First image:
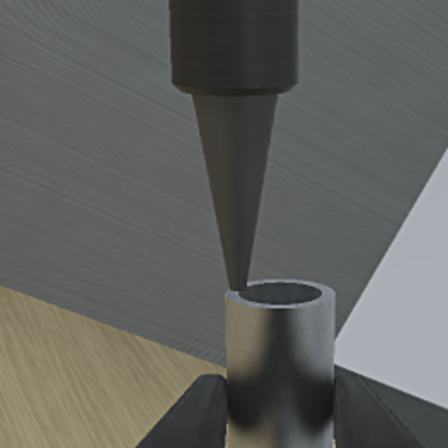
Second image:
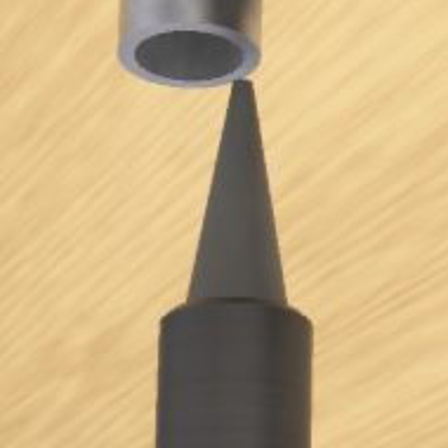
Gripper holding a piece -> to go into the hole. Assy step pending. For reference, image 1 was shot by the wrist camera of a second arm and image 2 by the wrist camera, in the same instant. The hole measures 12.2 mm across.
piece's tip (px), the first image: (237, 289)
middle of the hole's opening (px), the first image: (280, 293)
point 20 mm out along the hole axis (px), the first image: (280, 152)
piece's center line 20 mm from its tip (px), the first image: (235, 145)
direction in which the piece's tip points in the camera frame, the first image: [0.00, 0.93, 0.36]
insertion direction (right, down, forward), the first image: [0.00, 0.93, 0.36]
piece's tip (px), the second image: (242, 83)
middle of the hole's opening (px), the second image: (189, 56)
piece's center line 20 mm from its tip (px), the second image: (238, 254)
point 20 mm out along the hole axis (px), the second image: (183, 229)
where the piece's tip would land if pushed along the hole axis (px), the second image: (243, 70)
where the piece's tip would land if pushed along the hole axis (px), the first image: (238, 299)
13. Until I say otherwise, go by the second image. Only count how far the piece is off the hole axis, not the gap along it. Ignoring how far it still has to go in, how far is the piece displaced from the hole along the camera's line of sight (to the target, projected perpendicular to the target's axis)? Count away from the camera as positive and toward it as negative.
+3.1 mm
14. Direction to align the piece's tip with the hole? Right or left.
left
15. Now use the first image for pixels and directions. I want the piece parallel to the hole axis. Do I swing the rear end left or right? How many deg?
0°
